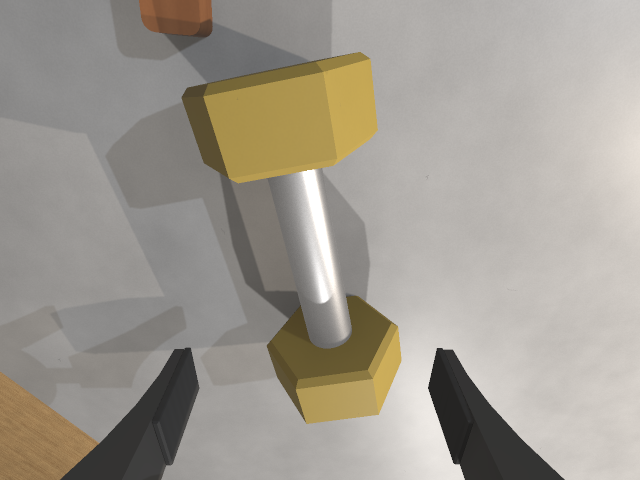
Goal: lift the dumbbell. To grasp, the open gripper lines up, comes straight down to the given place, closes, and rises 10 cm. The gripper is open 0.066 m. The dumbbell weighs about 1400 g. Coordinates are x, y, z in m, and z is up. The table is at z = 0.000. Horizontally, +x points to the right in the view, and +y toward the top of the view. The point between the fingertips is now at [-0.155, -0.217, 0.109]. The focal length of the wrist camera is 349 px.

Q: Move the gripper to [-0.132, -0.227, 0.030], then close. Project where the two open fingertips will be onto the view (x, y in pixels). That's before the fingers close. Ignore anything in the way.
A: [295, 254] and [428, 255]

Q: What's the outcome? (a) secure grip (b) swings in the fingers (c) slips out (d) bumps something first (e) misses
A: d

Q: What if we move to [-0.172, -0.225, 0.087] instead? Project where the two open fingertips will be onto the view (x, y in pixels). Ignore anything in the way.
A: [170, 333] and [361, 333]

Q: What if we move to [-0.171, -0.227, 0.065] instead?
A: [193, 298] and [357, 298]

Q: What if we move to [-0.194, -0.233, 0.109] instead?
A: [72, 407] and [293, 406]

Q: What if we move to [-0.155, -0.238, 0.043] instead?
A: [245, 289] and [384, 289]

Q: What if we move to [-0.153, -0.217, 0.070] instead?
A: [233, 285] and [407, 286]

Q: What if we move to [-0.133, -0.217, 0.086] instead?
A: [283, 313] and [477, 314]

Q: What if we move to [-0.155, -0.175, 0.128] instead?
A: [124, 280] and [496, 281]

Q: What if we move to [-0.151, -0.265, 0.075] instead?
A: [248, 385] and [401, 385]
